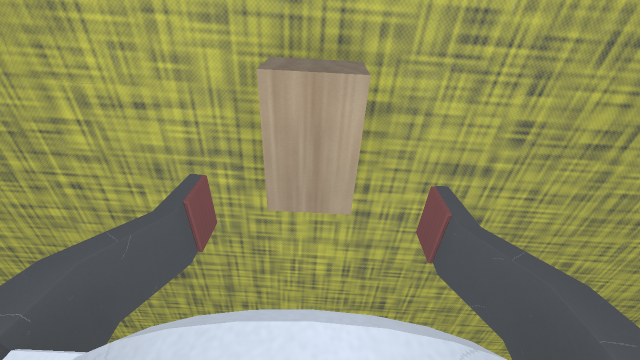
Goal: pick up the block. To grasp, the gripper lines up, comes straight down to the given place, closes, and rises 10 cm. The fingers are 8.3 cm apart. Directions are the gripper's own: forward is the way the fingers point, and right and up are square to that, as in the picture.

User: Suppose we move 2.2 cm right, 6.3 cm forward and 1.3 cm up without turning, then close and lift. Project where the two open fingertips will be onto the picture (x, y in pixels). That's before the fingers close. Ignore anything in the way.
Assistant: [288, 115] and [434, 122]

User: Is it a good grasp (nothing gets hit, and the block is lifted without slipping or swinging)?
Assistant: No.
